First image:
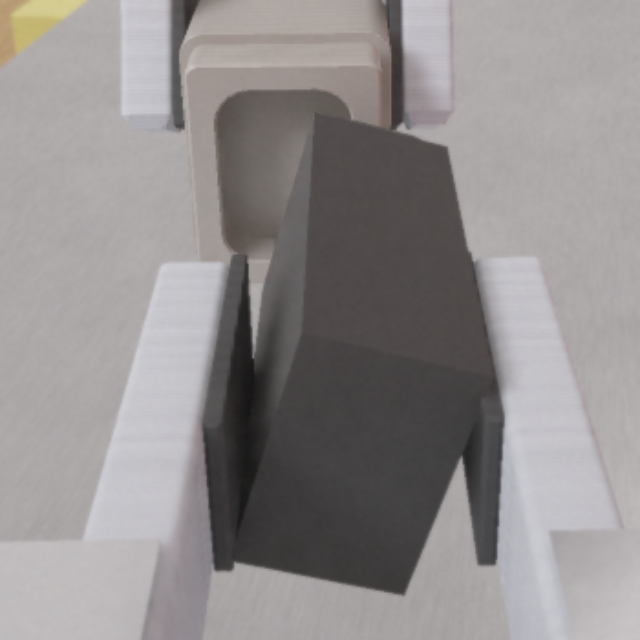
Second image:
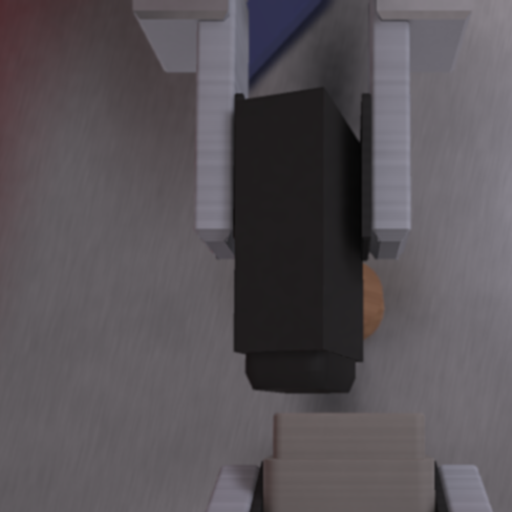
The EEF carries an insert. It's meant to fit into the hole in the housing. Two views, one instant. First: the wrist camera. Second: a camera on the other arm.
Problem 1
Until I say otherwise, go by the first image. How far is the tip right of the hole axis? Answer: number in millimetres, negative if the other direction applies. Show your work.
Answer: Tip at [351, 196], hole at [286, 179]
Gap along the axis ≈ 4.3 mm
Pushed straight in, it lands at [351, 180]
Its miss has a component of 65.1 px right
Scale that way ≈ 7.63 px/mm
Offset = 65.1 / 7.63 = 8.5 mm
Answer: 8.5

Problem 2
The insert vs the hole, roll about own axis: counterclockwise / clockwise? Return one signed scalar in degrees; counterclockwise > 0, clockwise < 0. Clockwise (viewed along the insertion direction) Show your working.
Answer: Across its tip, its midline runs from [300, 183] to [402, 208]
Matched to the hole, that would run from [298, 196] to [405, 195]
So it's rolled about 17° clockwise
Answer: -17

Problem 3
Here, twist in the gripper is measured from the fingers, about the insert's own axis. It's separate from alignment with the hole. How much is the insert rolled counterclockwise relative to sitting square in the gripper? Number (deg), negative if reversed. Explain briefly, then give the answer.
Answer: Across its tip, its midline runs from [300, 183] to [402, 208]
Square in the fingers, that would run from [298, 196] to [405, 195]
So it's rolled about 17° clockwise
Answer: -17

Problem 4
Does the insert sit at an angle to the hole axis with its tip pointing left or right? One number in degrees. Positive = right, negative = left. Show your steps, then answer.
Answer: Tip at [351, 196]
50 mm back along its center line: [355, 461]
If it were straight, that would be at [355, 461]
The difference has a component of 0.0 px right
At about 11.45 px/mm, that's 0.0 / 11.45 = 0.0 mm
Its tail end leans asin(0.0 / 50) = 0° that way
Answer: 0

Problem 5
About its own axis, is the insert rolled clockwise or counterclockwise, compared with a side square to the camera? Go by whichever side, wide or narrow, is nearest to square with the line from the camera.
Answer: Clockwise

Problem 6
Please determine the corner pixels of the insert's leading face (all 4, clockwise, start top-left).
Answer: [321, 113], [426, 140], [380, 273], [280, 249]

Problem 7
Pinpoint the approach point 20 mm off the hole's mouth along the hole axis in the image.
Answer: [278, 257]

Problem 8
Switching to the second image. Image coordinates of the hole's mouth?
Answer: [348, 414]

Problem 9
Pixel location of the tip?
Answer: [303, 391]

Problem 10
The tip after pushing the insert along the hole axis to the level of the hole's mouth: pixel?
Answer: [303, 414]
